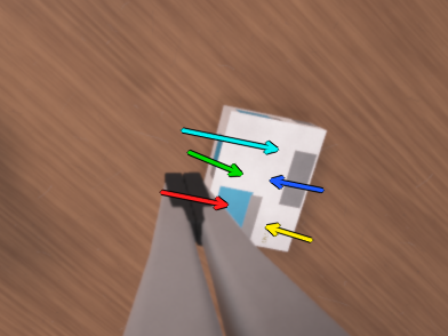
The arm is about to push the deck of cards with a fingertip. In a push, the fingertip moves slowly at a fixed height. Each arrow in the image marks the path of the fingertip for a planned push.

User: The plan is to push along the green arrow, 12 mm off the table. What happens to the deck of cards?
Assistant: It slides along with almost no turn.
